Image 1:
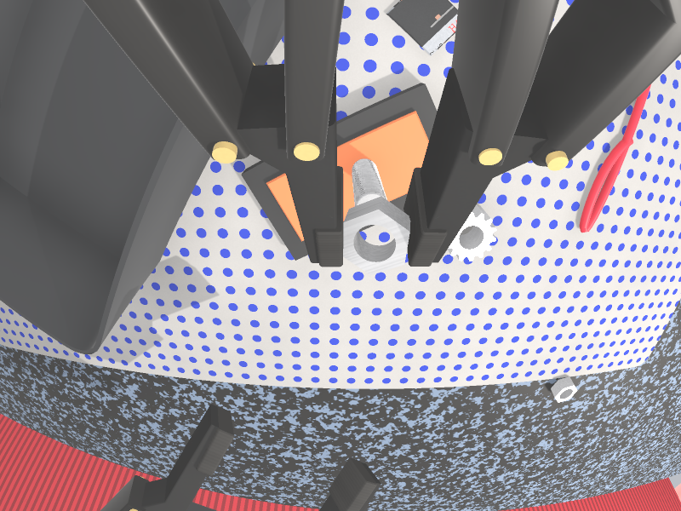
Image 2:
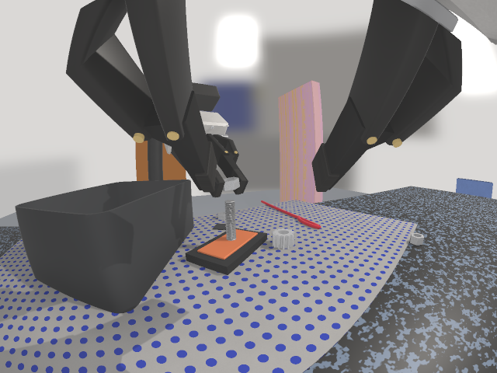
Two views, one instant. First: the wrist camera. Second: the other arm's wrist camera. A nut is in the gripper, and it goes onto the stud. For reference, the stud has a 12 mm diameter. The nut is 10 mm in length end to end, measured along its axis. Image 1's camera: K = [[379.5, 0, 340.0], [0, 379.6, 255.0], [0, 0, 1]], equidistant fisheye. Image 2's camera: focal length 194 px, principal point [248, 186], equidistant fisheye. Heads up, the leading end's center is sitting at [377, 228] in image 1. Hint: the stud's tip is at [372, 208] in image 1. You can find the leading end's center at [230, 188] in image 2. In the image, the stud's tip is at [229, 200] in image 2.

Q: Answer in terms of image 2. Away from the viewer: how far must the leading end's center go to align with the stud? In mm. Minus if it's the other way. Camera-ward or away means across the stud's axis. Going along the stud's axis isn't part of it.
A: 0.2

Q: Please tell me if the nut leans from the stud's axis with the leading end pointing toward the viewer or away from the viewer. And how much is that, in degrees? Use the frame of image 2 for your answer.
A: 7 degrees away

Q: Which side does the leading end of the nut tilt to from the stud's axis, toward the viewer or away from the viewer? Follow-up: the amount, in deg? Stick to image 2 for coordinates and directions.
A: 7 degrees away

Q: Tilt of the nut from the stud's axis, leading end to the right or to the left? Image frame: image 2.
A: right
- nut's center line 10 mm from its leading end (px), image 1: [374, 243]
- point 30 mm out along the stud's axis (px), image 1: [380, 250]
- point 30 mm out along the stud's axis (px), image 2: [229, 174]
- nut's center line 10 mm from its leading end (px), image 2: [228, 179]
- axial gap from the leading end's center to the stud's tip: 14.4 mm
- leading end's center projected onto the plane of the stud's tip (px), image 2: [230, 200]
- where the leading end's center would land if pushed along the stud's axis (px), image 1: [374, 210]
